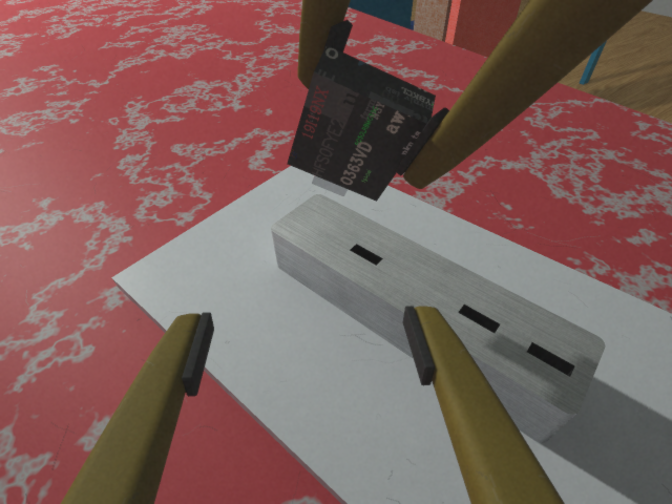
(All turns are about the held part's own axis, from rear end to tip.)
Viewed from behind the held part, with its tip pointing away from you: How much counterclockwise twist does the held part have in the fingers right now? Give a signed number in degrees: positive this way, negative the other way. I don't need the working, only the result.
27
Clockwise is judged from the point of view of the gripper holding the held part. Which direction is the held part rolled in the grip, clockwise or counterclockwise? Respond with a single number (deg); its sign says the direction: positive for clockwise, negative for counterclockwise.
-27
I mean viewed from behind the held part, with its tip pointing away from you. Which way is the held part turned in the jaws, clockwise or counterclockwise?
counterclockwise
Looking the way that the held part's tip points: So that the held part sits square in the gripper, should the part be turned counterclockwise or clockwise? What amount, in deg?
clockwise, 27°
